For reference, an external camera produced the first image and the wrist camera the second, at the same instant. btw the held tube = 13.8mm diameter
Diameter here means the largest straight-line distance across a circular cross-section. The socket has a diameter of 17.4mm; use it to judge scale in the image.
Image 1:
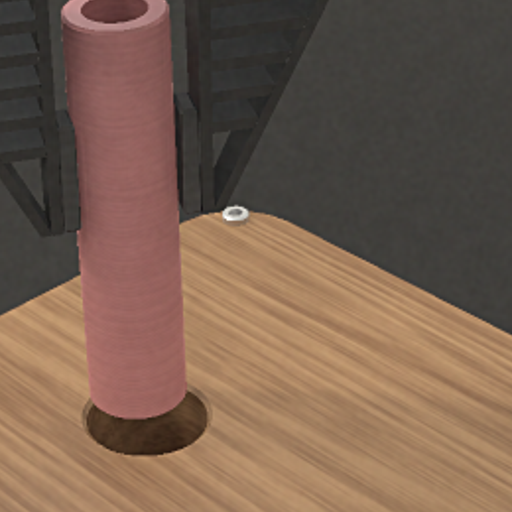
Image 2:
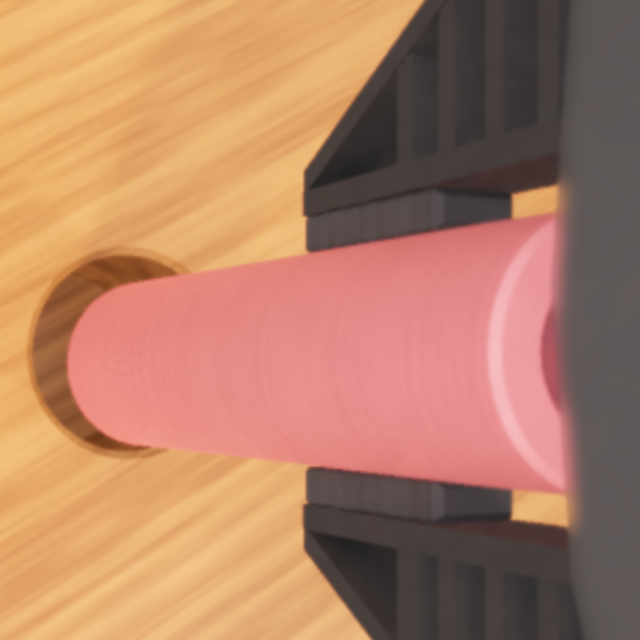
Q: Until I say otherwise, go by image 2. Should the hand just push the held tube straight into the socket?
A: Yes. It's lined up and straight, so slide it straight in.
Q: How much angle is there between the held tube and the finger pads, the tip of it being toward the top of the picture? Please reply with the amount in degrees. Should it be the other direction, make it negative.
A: 0.4
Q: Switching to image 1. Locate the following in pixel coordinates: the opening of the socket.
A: (147, 414)
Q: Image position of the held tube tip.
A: (138, 388)
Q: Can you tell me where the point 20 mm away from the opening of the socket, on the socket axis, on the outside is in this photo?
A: (141, 297)
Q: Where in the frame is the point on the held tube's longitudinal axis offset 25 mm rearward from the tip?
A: (128, 238)
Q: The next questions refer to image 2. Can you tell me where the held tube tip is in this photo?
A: (145, 363)
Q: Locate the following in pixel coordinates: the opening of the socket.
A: (130, 352)
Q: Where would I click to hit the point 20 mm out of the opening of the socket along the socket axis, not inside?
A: (225, 346)
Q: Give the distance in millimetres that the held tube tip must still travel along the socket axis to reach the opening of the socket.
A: 4.5 mm
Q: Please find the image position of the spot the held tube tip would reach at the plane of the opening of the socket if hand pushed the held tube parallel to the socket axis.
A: (126, 364)
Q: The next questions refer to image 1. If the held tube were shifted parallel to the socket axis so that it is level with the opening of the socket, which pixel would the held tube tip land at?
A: (139, 414)
